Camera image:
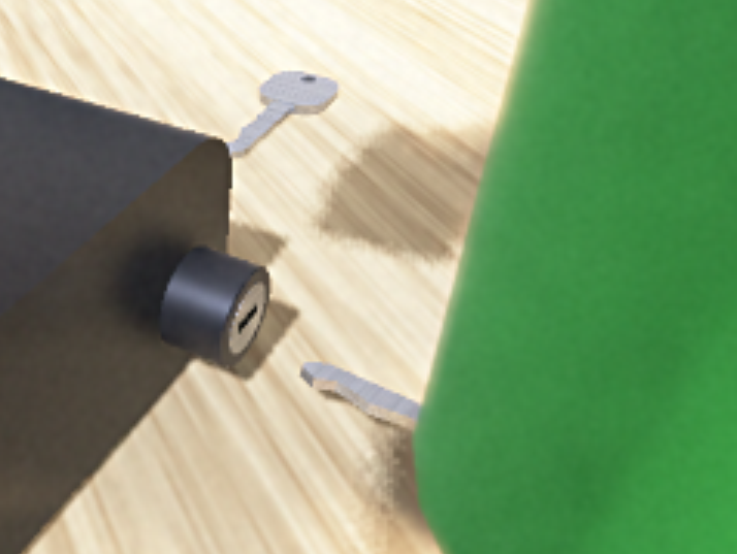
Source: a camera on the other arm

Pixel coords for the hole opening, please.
[247, 318]
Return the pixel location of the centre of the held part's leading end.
[303, 368]
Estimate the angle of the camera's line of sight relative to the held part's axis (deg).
75
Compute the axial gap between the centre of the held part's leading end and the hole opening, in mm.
10.4
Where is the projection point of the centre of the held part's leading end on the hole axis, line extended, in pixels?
[307, 341]
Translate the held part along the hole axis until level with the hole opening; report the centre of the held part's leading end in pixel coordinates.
[245, 345]
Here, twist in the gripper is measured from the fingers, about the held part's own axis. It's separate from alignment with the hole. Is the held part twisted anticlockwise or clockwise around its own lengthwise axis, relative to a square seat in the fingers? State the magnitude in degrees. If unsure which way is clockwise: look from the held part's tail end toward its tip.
Can't tell exactly from this view: somewhere between 28 degrees clockwise and 10 degrees anticlockwise. I'd look again from closer, or from another side.
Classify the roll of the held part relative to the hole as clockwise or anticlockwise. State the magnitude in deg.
Hard to tell from this view: probably between 36 degrees clockwise and 2 degrees anticlockwise. I'd look again from closer, or from another side.
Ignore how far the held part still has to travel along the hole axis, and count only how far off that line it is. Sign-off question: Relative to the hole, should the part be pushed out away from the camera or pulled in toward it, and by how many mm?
In toward the camera, 4.0 mm
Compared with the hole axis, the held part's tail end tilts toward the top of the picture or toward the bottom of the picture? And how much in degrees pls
2 degrees down
